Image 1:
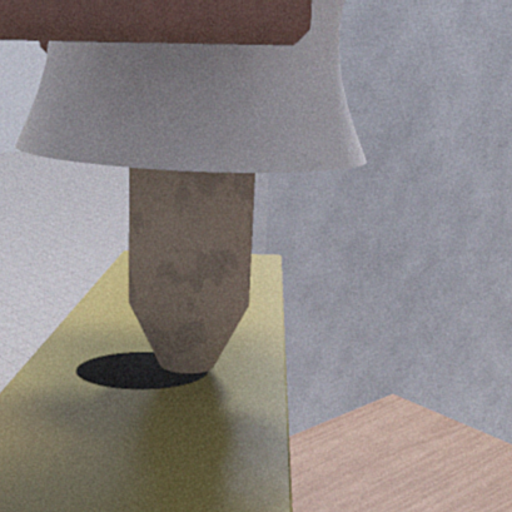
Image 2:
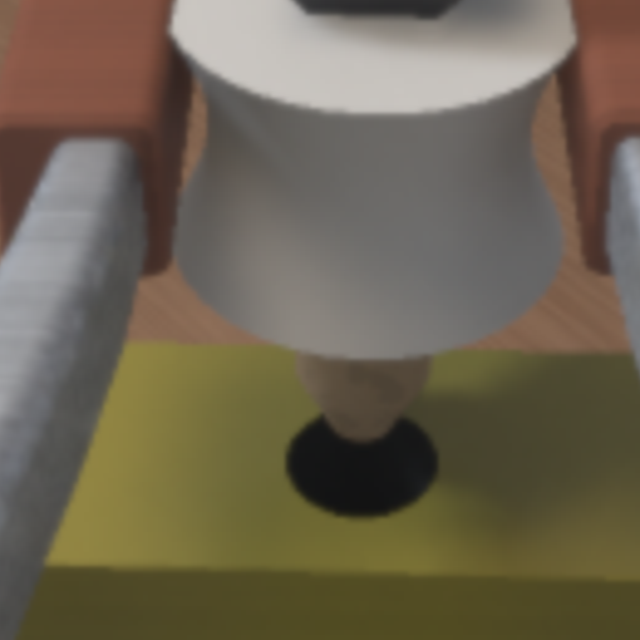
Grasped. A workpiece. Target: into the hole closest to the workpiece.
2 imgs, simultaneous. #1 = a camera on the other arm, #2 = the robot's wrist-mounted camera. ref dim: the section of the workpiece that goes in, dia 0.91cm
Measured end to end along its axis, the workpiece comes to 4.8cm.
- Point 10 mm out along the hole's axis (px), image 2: (362,346)
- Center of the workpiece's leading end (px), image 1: (187,364)
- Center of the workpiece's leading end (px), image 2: (361,418)
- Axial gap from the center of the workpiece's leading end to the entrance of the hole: 0 mm
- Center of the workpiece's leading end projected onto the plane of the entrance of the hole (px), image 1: (187,370)
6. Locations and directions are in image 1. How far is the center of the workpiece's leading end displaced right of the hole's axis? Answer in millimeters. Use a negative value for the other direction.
3
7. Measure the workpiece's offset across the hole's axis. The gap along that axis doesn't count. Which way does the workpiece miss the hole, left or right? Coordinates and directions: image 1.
right
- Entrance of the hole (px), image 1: (142,369)
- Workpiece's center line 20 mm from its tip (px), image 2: (368,177)
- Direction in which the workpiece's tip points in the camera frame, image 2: [-0.02, 0.87, 0.49]
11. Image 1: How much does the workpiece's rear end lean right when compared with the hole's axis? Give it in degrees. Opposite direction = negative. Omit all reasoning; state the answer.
1.1
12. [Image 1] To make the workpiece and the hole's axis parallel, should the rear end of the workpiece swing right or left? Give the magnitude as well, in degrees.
1.1 degrees left
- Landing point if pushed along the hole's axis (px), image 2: (361,423)
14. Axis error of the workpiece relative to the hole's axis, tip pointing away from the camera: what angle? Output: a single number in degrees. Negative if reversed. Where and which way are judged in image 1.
1.2
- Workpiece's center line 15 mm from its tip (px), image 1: (192,167)
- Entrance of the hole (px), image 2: (361,460)
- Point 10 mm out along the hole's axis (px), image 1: (141,240)
